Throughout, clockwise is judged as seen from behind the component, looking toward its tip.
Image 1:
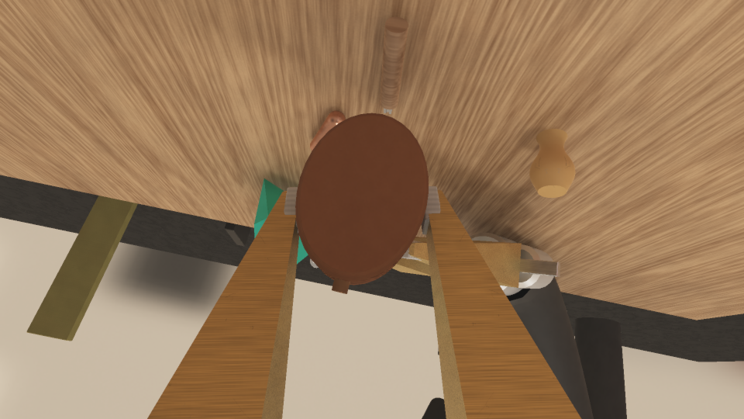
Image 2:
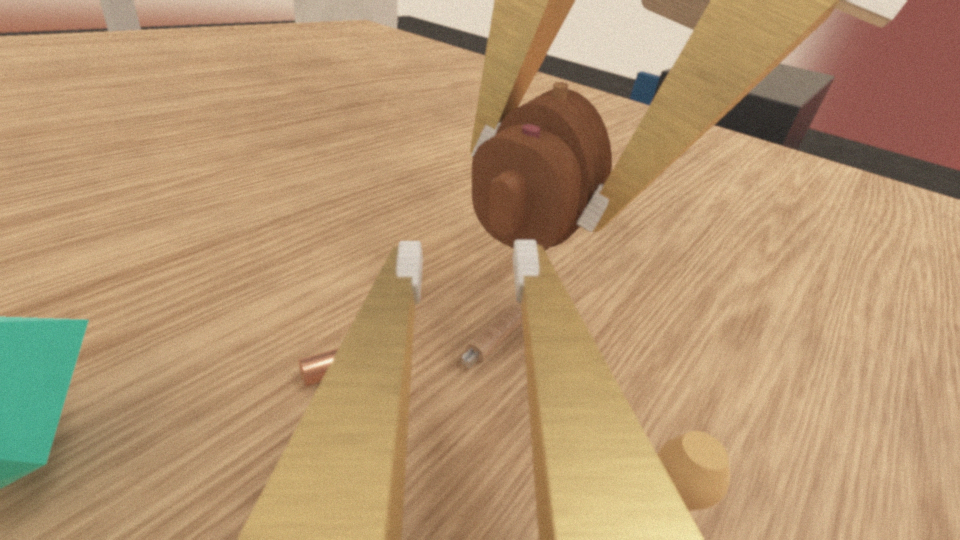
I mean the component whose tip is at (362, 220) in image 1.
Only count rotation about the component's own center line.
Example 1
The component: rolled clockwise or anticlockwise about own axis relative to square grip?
clockwise
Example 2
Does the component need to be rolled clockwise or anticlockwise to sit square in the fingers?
anticlockwise
